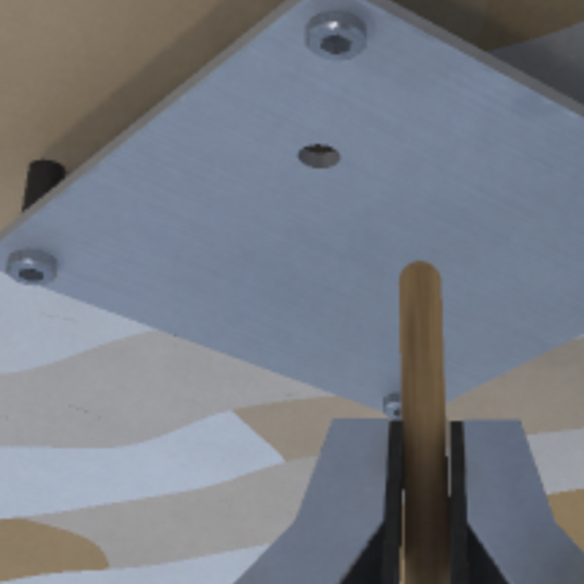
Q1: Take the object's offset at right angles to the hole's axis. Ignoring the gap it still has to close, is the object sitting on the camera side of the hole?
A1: Yes
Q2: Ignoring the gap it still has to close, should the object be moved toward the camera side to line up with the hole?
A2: No
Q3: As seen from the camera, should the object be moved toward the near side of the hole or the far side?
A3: far
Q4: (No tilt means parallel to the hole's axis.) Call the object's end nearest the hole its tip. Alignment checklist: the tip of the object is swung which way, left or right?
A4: left
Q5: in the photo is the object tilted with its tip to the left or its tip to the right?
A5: left
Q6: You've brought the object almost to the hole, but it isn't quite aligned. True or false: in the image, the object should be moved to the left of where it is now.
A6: True
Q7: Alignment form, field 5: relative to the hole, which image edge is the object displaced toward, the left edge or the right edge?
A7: Right edge
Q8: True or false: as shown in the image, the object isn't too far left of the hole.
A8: True
